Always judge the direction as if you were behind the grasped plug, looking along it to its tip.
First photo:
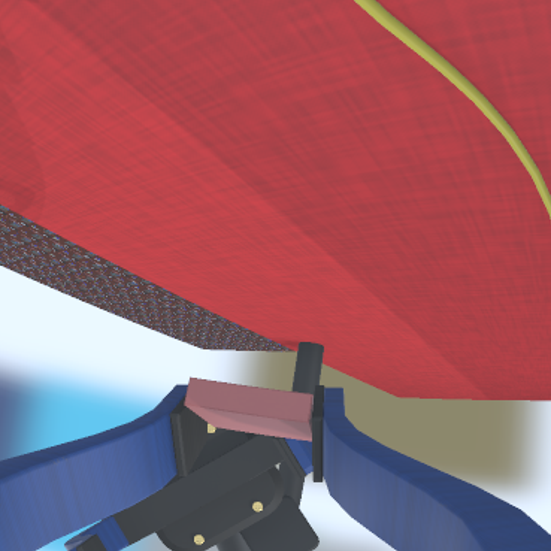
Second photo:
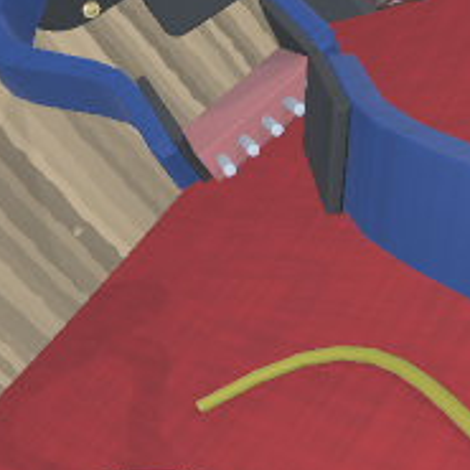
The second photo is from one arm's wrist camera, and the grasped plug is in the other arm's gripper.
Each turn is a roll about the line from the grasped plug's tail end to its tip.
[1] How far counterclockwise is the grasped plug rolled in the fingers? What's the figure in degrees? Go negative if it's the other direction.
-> -7

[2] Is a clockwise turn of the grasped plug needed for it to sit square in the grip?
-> No
